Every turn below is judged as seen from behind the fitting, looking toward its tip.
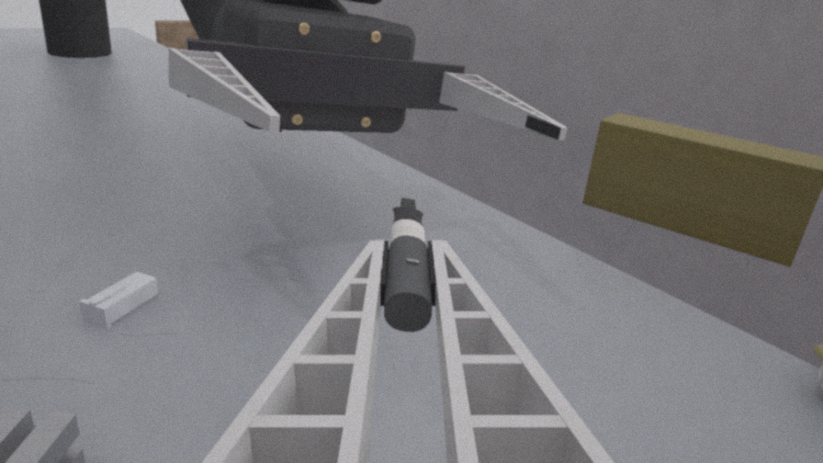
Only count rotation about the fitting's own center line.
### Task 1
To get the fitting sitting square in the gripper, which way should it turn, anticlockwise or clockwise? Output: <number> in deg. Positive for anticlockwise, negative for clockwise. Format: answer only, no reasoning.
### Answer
11.4
